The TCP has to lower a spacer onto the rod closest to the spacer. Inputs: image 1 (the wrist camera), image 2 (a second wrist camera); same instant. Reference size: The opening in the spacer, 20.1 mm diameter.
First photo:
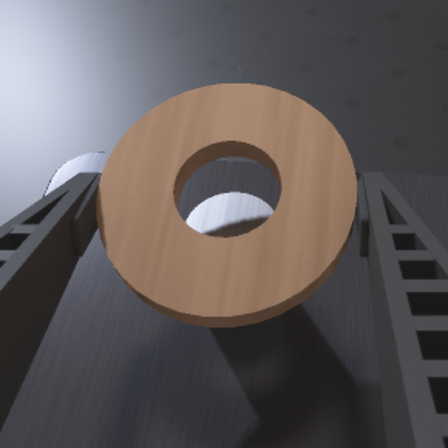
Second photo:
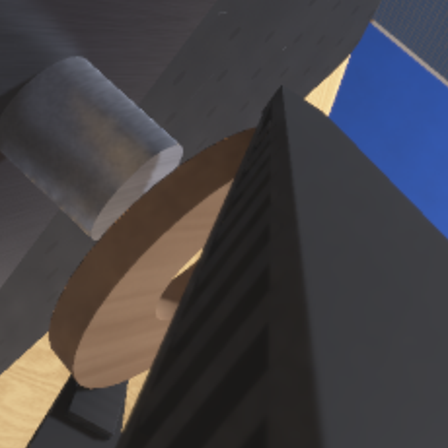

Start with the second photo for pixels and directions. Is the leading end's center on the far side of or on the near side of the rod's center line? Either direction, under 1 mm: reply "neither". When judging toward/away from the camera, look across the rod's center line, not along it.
neither

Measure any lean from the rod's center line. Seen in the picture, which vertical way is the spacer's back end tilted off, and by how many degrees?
Down, 3.9°

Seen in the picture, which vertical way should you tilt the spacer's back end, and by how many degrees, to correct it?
Up, 3.9°

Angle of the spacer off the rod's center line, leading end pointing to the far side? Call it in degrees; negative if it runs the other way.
10.1

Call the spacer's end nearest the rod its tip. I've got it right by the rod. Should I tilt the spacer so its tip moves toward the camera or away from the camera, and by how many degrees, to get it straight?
Tip toward the camera, 10.1°
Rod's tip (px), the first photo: [231, 230]
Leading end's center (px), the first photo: [230, 201]
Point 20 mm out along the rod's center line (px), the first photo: [225, 167]
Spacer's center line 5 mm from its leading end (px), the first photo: [228, 189]
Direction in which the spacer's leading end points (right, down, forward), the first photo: [0.00, 0.59, 0.81]
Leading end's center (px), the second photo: [183, 243]
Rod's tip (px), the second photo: [138, 192]
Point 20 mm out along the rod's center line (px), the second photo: [232, 280]
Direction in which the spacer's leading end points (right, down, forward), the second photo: [-0.68, -0.64, 0.35]
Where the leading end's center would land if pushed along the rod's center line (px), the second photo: [133, 196]
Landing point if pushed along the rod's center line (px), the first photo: [233, 234]
